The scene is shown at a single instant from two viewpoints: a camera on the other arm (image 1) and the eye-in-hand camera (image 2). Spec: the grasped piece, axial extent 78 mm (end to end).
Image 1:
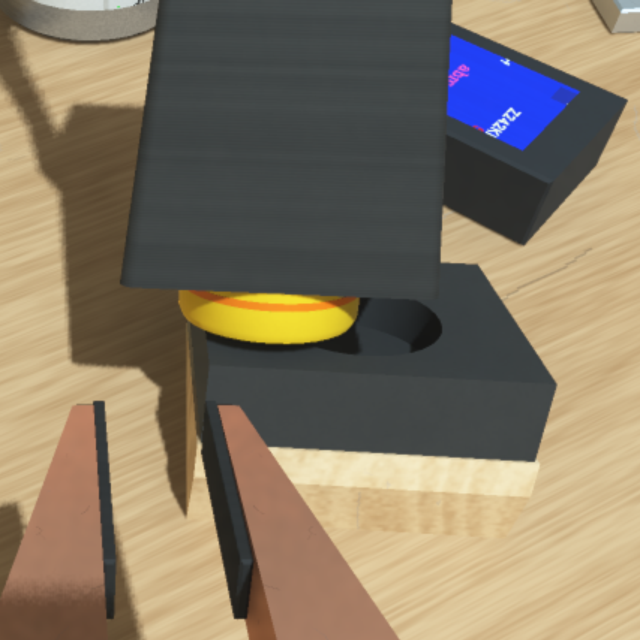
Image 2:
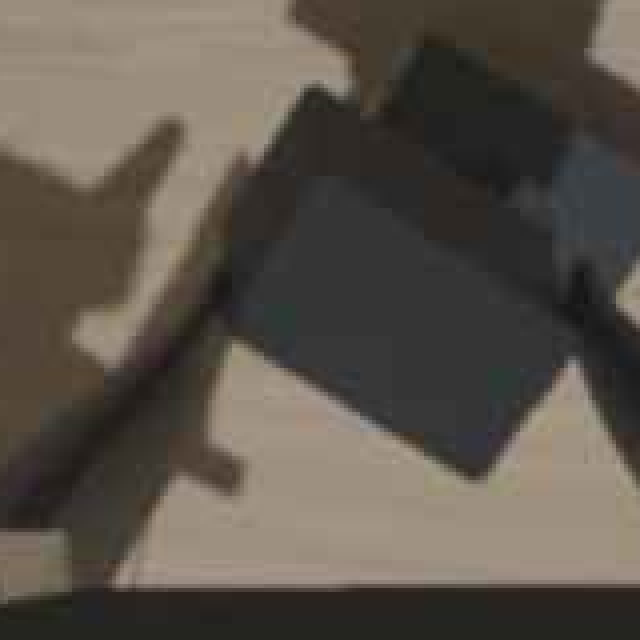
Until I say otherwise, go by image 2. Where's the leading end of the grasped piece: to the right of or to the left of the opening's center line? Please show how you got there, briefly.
Tip at (383, 222), opening at (470, 239)
Gap along the axis ≈ 1.7 mm
Pushed straight in, it lands at (383, 219)
Its miss has a component of 84.8 px left
Scale that way ≈ 5.51 px/mm
Offset = 84.8 / 5.51 = 15.4 mm
Answer: left

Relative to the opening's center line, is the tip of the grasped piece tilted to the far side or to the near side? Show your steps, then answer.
Tip at (383, 222)
50 mm back along its center line: (394, 282)
If it were straight, that would be at (381, 317)
The difference has a component of 33.0 px to the near side
At about 6.73 px/mm, that's 33.0 / 6.73 = 4.9 mm
Its rear end leans asin(4.9 / 50) = 6° that way, so its tip points to the far side
Answer: far side

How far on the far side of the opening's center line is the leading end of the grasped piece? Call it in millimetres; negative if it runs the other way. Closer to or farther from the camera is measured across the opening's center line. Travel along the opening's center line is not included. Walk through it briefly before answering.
Image 2: tip at (383, 222), opening at (470, 239)
Image 1: tip at (266, 314), opening at (351, 315)
Let g be the gap along the axis, d the offset away from image 2's camera, and s the offset to the right in image 2
s ≈ -15.4 mm
In image 2 it looks -6.3 mm out along the axis: 0.29 g + 0.95 d + 0.11 s = -6.3
In image 1 it looks -1.8 mm out along the axis: 0.91 g - 0.26 d + 0.31 s = -1.8
Solving: g = 1.7 mm, d = -5.4 mm
Answer: -5.4

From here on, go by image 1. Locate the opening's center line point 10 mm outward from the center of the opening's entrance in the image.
(360, 262)

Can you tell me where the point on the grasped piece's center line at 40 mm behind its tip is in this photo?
(289, 72)

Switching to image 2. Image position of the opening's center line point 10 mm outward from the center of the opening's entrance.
(474, 255)

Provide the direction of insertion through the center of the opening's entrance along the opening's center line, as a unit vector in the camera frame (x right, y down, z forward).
[0.03, -0.28, 0.96]

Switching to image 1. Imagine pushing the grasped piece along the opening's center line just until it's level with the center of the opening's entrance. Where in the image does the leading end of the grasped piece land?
(264, 323)
